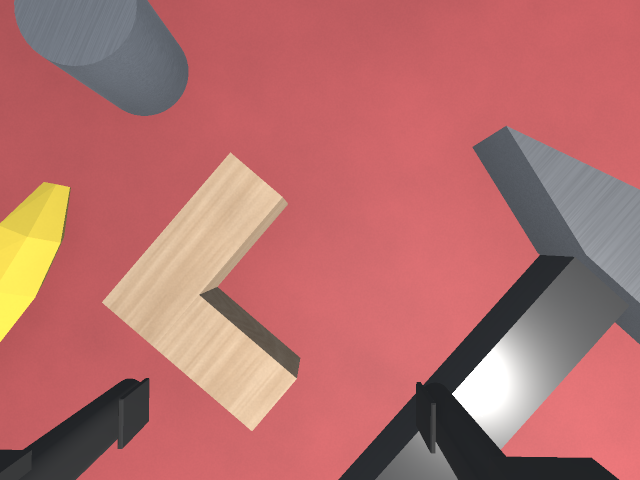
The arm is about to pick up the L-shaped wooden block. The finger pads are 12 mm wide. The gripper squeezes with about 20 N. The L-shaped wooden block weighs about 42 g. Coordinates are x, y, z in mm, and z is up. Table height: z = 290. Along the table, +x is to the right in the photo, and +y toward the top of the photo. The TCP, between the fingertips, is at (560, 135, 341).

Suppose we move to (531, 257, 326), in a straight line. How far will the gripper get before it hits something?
About 96 mm
